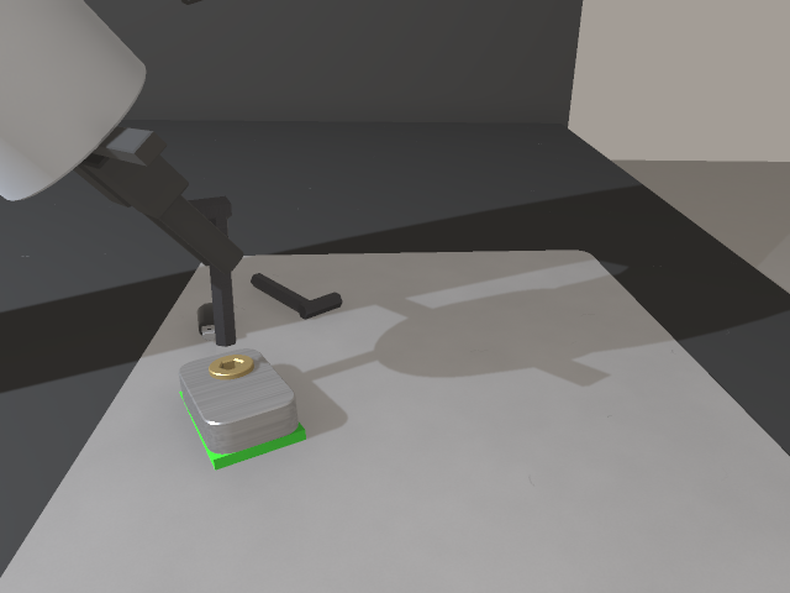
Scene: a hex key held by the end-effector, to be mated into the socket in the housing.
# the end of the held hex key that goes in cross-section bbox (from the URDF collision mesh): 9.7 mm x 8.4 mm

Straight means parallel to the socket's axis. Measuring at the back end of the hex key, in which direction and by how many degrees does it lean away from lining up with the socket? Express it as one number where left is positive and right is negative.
-3°

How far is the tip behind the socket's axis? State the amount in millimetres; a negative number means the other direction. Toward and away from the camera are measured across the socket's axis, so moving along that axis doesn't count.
-0.1

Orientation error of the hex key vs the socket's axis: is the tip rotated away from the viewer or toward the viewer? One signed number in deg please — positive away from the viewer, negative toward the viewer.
0

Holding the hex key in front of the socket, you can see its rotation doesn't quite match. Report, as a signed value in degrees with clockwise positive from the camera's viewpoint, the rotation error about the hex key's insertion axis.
-13 degrees

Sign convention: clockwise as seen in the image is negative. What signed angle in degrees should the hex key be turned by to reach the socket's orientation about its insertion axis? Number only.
-13

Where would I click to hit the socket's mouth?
[231, 364]

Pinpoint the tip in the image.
[226, 343]

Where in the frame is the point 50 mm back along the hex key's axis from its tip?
[217, 232]

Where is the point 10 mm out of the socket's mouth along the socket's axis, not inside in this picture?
[228, 343]

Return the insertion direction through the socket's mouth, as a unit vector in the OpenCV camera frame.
[0.03, 0.93, 0.36]

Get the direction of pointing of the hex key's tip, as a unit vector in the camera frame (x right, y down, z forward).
[-0.02, 0.94, 0.34]

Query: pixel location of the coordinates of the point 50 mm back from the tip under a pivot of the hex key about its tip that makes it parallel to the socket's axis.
[210, 232]

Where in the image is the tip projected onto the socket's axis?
[228, 342]

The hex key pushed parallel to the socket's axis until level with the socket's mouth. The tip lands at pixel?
[229, 364]
